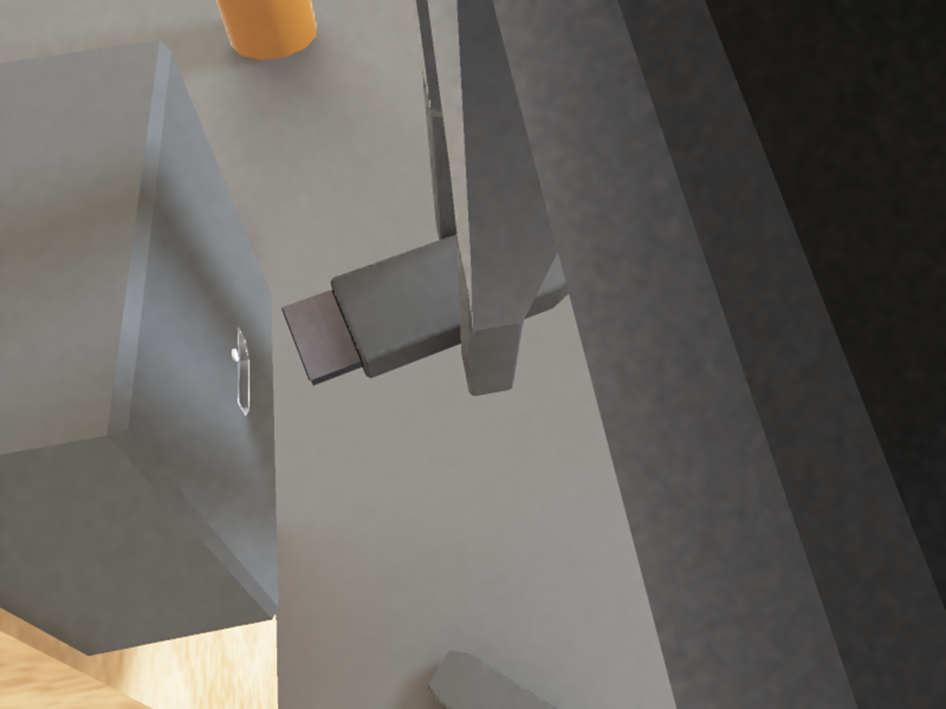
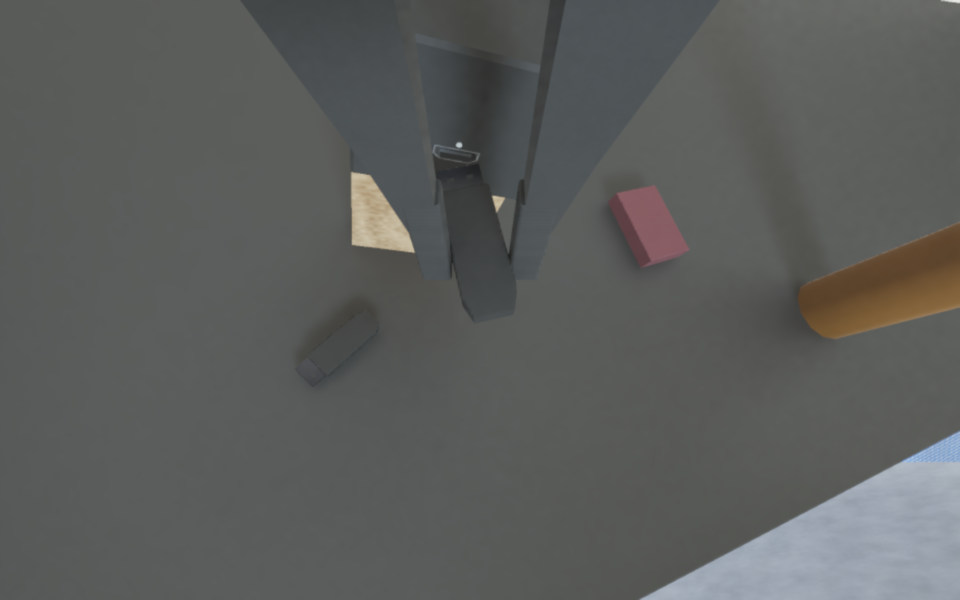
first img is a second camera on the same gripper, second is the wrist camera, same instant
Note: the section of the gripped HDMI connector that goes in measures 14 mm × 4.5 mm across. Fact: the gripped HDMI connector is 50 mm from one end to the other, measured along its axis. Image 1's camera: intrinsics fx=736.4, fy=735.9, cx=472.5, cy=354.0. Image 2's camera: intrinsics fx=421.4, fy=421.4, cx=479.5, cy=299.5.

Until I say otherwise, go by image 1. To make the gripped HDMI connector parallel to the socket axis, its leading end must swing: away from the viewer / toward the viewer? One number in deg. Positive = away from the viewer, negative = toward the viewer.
8
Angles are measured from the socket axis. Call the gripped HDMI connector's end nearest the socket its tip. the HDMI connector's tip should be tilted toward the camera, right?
no
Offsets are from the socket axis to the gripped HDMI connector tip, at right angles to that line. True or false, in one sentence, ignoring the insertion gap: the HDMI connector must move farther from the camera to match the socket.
True, it must move farther from the camera.
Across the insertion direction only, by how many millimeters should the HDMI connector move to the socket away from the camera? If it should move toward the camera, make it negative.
+3.6 mm
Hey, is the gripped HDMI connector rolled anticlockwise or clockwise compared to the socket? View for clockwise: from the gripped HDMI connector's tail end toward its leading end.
Anticlockwise
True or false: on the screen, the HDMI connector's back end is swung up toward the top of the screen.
True
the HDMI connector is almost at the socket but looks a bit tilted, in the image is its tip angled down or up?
its tip is angled down.
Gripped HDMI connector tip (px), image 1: [296, 348]
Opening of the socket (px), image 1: [243, 374]
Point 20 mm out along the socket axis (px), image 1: [360, 353]
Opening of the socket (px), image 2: [455, 155]
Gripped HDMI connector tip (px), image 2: [457, 171]
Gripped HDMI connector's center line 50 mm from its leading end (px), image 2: [494, 315]
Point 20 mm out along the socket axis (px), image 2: [454, 204]
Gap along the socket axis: 1.01 cm
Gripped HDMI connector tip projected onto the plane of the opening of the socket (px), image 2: [458, 146]
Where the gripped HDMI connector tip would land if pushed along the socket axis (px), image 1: [235, 359]
